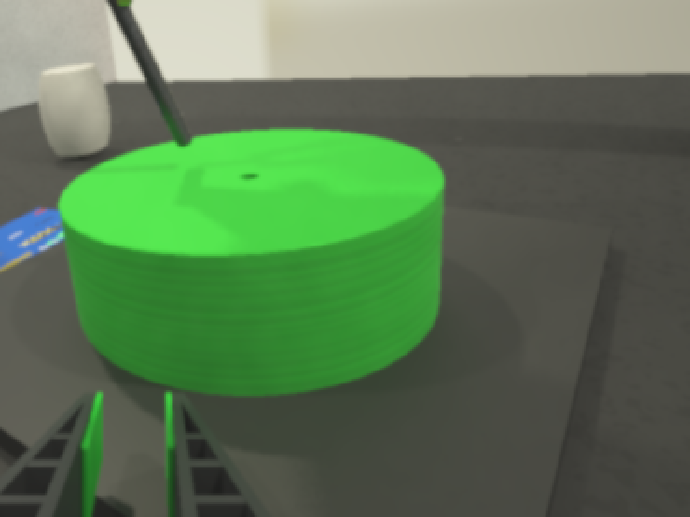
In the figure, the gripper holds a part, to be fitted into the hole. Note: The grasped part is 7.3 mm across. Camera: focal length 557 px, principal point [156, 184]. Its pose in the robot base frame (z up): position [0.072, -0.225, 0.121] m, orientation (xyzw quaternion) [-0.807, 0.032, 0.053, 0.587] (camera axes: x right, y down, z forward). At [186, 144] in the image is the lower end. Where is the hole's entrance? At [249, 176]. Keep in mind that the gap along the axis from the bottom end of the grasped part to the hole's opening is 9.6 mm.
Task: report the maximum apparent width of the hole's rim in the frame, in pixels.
20 px

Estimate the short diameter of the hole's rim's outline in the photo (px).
6 px

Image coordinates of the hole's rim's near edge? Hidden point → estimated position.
[249, 179]

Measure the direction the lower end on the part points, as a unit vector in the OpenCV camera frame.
[0.44, 0.85, 0.31]

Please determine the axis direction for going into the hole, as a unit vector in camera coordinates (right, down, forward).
[0.12, 0.94, 0.31]

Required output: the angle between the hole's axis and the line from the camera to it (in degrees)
72 deg

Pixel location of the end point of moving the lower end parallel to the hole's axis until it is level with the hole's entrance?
[189, 167]

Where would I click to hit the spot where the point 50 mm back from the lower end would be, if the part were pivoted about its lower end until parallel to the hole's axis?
[172, 18]

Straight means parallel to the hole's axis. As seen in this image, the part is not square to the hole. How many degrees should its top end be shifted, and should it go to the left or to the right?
19 degrees, to the right

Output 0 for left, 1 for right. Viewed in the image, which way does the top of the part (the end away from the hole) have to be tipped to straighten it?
1

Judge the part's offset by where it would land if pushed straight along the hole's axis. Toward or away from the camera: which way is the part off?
Away from the camera

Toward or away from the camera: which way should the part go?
Toward the camera

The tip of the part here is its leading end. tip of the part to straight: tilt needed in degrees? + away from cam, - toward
-3°

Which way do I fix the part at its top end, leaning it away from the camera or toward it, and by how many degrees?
Away from the camera, 3°

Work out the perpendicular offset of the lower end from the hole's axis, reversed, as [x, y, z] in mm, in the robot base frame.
[21.7, -21.7, 0.0]

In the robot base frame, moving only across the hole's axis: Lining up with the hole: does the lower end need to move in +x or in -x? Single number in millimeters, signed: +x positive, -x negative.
21.7

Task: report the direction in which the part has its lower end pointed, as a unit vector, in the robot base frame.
[0.32, 0.03, -0.95]

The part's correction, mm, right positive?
23.1 mm

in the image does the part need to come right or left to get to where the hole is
right
